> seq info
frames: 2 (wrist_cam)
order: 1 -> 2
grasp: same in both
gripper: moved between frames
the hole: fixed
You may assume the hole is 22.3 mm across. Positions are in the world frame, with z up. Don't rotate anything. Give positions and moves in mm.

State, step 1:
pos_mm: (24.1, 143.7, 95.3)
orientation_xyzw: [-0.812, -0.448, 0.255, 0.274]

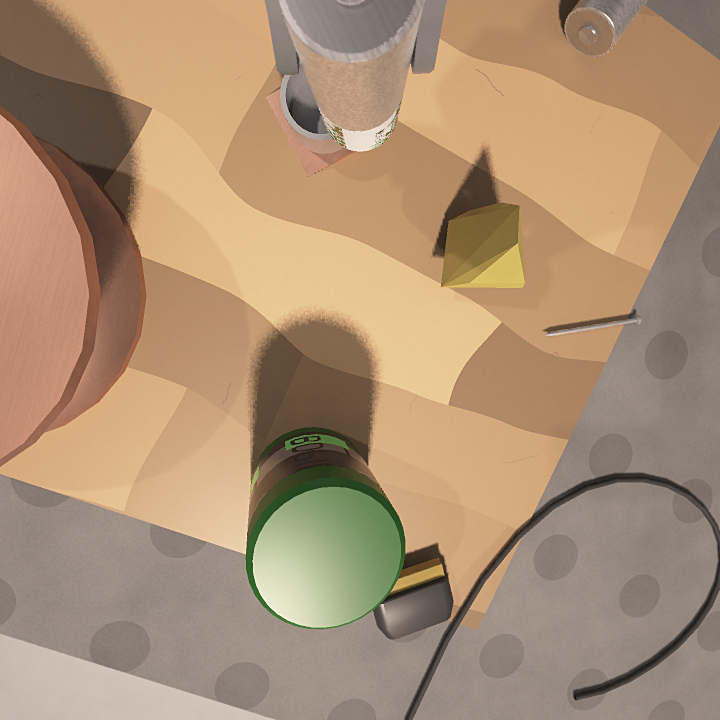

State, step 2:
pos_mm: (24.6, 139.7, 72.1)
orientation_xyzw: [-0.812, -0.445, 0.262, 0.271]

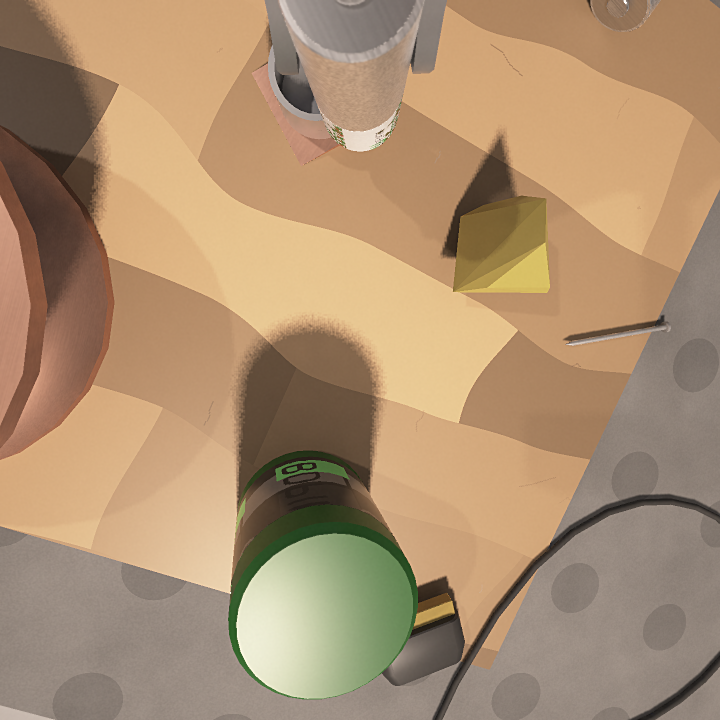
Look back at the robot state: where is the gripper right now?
(24.6, 139.7, 72.1)
